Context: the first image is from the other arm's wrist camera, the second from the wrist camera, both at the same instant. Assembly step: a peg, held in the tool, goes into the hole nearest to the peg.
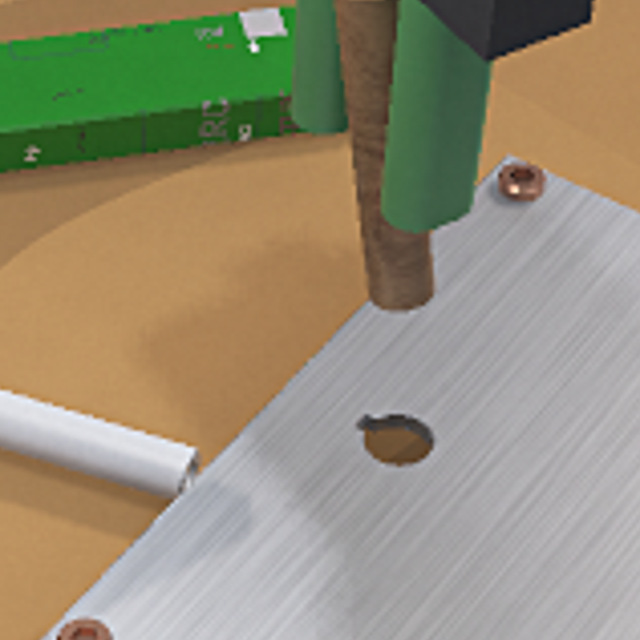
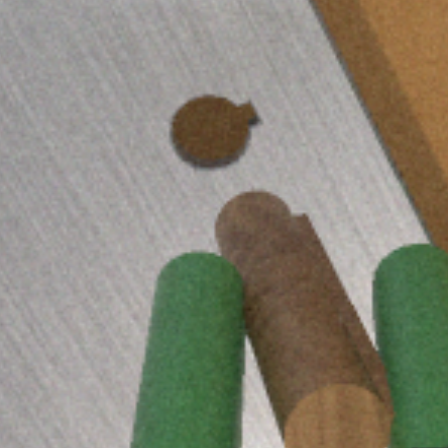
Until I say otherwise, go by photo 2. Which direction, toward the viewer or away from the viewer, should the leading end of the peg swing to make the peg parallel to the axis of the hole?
toward

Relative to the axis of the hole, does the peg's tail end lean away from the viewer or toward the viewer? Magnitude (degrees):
toward, 6°

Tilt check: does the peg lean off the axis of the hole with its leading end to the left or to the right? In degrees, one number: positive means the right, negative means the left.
-9

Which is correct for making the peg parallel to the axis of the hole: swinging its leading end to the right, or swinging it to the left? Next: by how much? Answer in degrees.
right, 9°

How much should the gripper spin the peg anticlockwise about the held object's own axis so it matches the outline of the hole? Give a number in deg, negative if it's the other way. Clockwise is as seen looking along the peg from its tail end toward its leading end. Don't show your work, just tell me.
+24

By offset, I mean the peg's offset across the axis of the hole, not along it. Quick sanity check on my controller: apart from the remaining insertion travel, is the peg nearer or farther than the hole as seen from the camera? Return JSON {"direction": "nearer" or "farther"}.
{"direction": "farther"}

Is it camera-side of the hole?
No.

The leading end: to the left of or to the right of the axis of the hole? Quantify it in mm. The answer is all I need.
right, 6.0 mm

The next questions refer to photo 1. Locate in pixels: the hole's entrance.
(398, 438)

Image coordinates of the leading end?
(401, 290)

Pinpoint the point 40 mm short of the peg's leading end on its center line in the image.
(374, 23)

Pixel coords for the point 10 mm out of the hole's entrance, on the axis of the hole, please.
(404, 388)

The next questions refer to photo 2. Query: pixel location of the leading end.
(254, 228)

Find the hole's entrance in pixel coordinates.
(209, 133)

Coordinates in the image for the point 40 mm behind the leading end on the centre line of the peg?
(324, 400)

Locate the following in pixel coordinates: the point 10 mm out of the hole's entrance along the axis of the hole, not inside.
(205, 167)

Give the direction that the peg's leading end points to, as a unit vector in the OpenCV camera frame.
[-0.16, -0.34, 0.93]

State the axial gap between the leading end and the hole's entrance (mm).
21.9 mm

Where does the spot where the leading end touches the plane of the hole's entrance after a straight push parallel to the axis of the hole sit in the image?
(258, 149)

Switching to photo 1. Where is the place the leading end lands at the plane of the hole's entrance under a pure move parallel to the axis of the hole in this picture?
(388, 405)

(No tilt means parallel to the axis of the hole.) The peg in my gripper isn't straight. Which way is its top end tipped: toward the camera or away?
Away from the camera.

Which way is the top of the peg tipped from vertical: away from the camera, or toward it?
away
